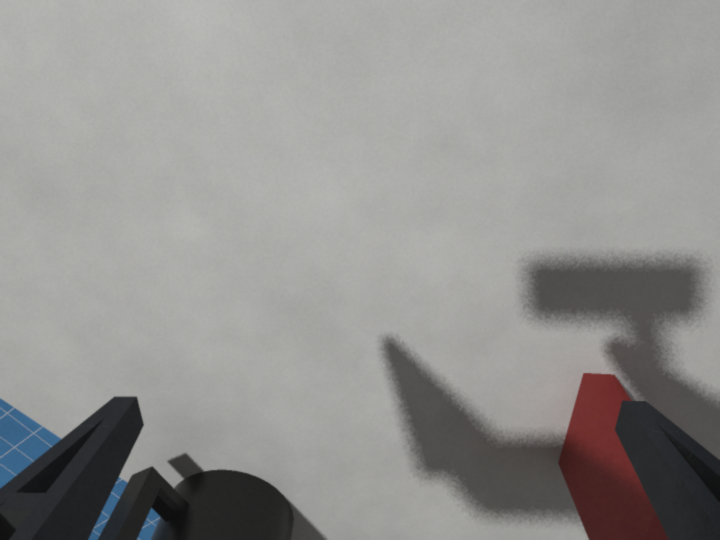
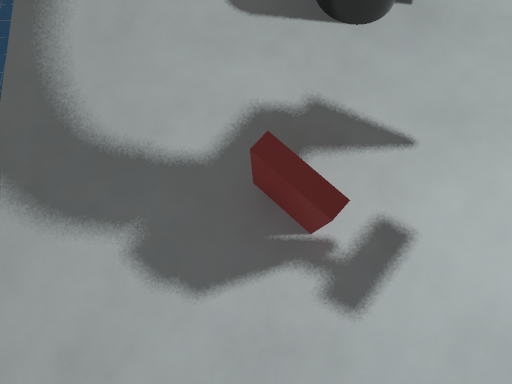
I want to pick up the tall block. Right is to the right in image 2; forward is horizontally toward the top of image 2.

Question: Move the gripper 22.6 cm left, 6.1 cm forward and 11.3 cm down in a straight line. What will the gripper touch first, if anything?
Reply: The tall block
